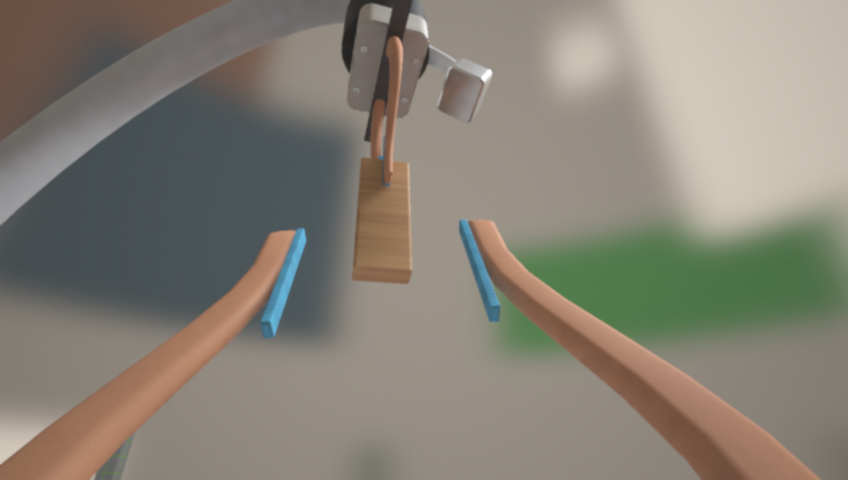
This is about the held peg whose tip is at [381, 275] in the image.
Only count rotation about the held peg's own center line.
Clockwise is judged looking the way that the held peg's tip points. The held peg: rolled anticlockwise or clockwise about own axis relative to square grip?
Clockwise
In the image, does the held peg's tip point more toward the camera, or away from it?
Toward
